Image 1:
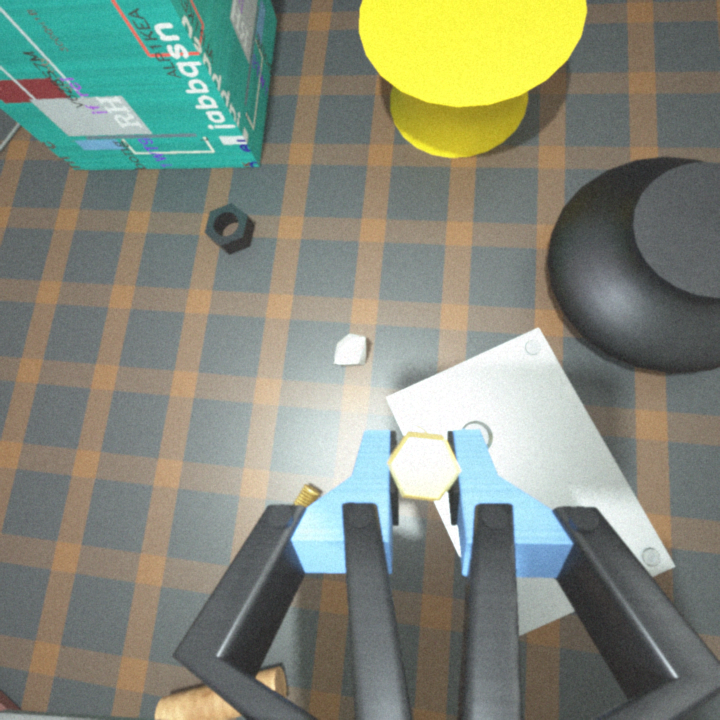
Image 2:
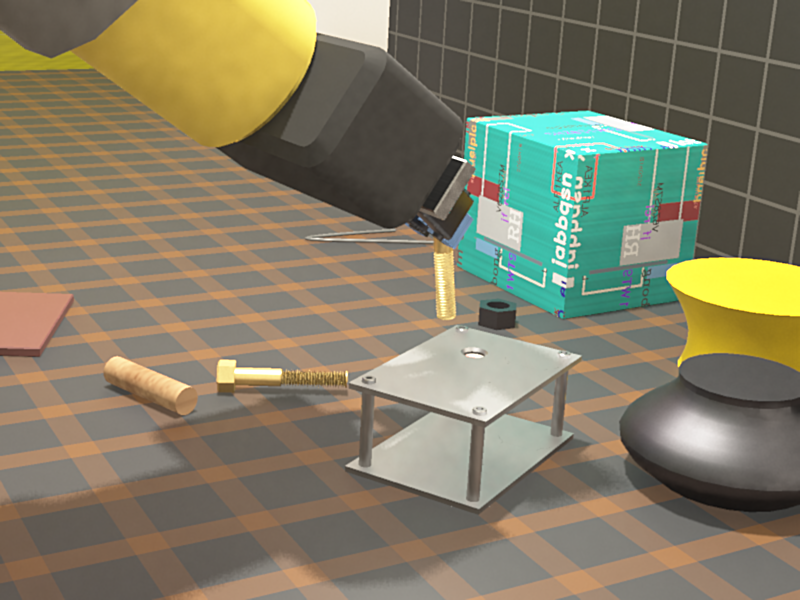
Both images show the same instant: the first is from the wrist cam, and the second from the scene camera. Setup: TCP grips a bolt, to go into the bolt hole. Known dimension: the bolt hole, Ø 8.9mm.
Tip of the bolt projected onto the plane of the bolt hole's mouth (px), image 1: (417, 438)
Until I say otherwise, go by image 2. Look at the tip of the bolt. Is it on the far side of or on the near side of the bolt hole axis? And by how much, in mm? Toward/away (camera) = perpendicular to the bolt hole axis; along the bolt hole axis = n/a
Far side, 15 mm
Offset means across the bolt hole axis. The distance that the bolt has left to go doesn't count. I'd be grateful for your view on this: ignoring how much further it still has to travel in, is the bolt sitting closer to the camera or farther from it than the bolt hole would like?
farther
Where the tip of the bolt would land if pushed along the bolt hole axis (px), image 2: (445, 337)
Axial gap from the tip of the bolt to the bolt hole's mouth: 9 mm
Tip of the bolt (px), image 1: (418, 437)
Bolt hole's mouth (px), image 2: (474, 352)
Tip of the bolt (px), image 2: (446, 316)
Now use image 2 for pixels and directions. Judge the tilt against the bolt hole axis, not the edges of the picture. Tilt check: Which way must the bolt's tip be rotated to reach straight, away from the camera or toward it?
The tip must be rotated 5° toward the camera.
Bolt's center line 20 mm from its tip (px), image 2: (444, 271)
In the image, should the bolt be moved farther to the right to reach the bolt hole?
Yes
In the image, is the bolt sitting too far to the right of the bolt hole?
No
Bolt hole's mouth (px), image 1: (476, 436)
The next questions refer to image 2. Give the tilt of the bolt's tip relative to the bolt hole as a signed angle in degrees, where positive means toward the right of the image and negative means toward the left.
+6°
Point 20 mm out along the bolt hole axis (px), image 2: (477, 305)
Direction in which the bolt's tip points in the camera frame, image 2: [0.06, 0.92, 0.38]
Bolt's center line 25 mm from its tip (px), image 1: (420, 447)
